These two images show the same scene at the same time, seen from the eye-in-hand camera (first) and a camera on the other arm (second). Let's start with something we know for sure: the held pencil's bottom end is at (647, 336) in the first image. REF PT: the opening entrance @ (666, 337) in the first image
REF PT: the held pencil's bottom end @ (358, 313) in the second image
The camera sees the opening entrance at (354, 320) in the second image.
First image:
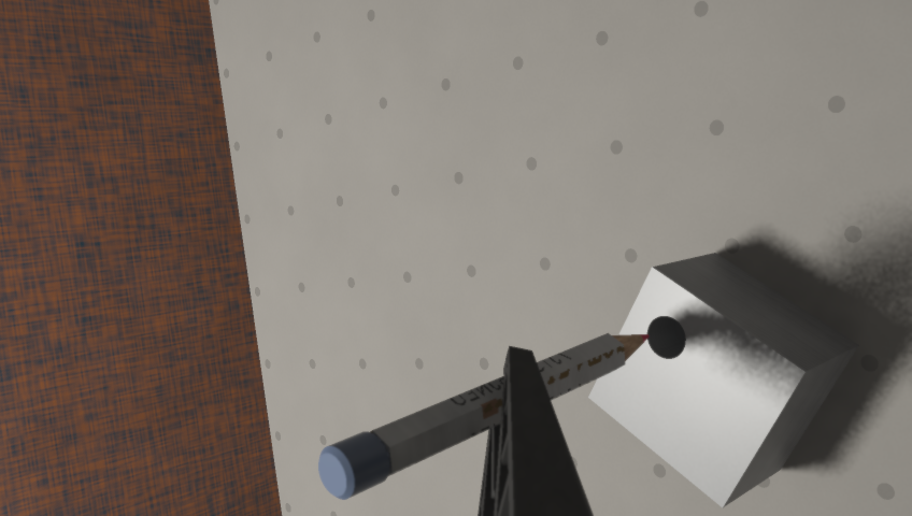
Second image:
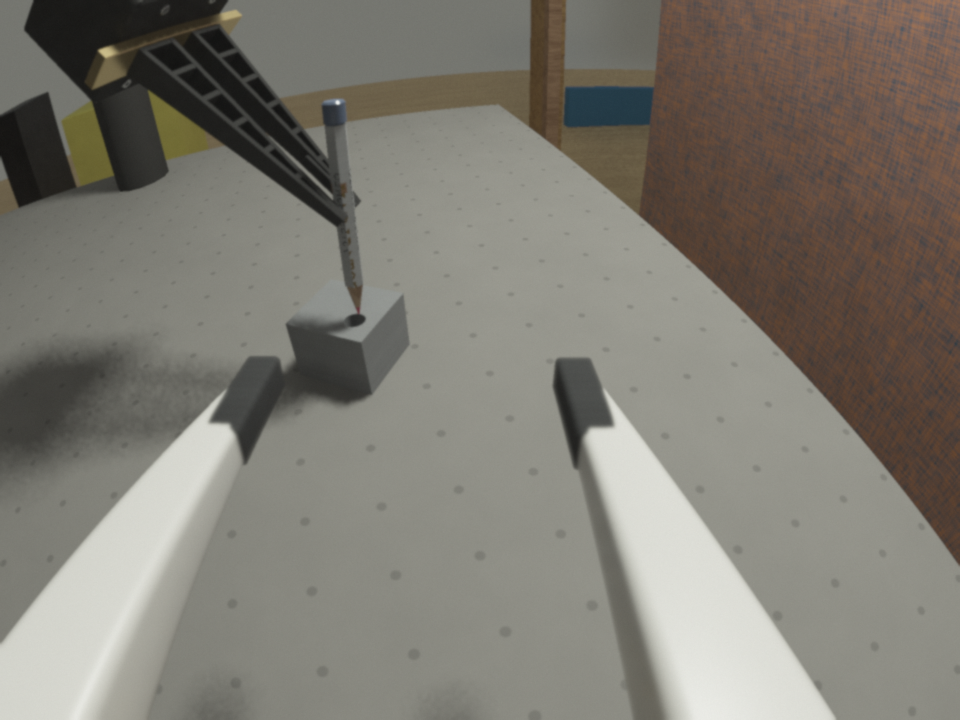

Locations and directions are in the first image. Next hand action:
Swing the held pencil's tail end 3 degrees toward the top of the picture and 3 degrees nearer to the camera, pivoting on its leading end. Move the held pencil 1.9 mm toward the bottom of the picture and 2.3 mm nearer to the camera. Then guide it straight in.
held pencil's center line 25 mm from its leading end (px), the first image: (590, 360)
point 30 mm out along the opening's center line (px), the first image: (601, 359)
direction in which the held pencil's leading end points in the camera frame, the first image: [0.69, -0.18, 0.70]
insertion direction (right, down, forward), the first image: [0.68, -0.11, 0.72]
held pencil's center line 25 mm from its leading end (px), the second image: (352, 268)
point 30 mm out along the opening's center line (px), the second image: (344, 269)
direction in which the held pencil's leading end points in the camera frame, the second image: [0.01, 0.80, 0.60]
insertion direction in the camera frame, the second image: [0.02, 0.76, 0.65]
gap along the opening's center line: 4.5 mm
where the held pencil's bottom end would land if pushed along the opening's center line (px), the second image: (360, 320)
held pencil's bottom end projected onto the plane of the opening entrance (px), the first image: (656, 333)

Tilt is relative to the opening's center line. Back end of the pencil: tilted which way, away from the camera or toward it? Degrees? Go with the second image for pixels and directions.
Away from the camera, 4°
